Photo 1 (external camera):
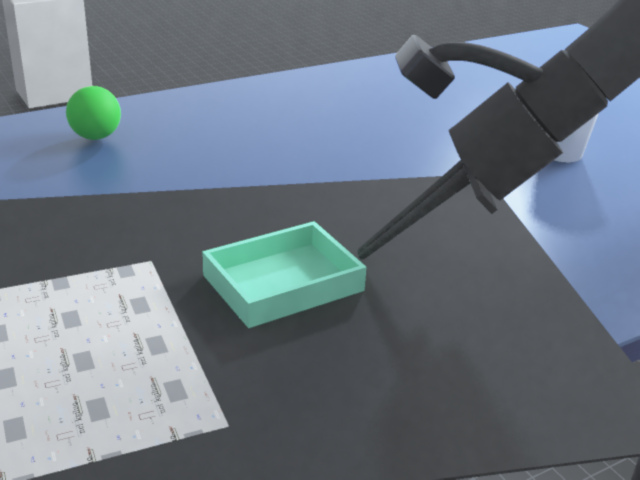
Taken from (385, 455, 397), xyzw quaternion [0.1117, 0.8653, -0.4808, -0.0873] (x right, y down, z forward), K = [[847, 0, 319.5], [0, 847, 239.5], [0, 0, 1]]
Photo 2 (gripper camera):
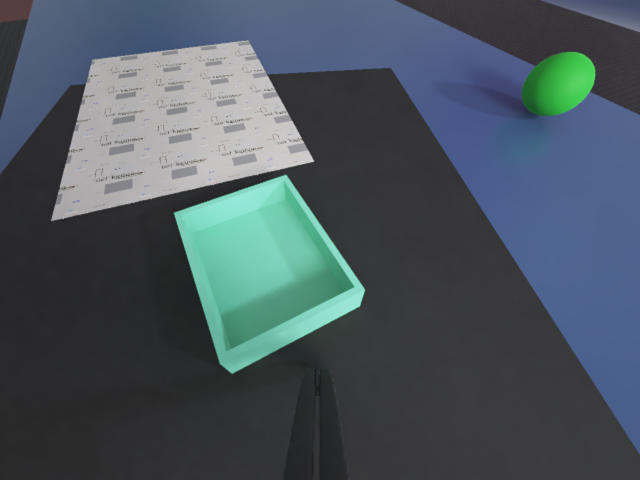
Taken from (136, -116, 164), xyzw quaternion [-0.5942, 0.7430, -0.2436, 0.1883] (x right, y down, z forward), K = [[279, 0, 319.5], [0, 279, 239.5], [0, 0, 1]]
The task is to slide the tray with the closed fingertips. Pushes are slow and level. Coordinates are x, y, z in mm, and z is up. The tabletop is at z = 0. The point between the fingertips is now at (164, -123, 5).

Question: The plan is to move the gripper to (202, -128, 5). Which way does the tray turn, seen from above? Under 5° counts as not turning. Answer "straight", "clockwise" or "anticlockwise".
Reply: anticlockwise

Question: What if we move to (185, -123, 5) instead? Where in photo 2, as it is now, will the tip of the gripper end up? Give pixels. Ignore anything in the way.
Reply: (309, 333)

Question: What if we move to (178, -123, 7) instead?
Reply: (312, 344)

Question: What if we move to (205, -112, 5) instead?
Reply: (285, 303)
